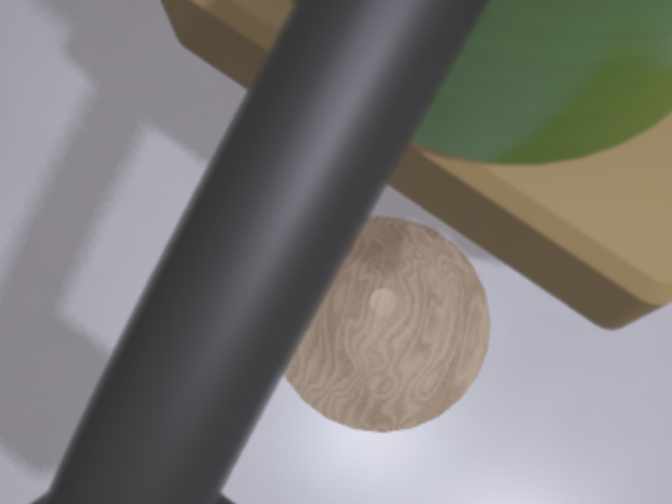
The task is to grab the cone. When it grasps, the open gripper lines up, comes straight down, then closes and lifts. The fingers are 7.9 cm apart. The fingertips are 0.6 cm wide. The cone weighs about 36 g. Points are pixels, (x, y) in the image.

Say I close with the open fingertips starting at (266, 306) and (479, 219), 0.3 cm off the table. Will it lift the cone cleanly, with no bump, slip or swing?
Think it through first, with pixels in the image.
Way in: clear.
The fingers overlap it by 2.0 cm from their tips.
They meet a corner or a slope.
That's too steep for friction to hold.
Answer: No
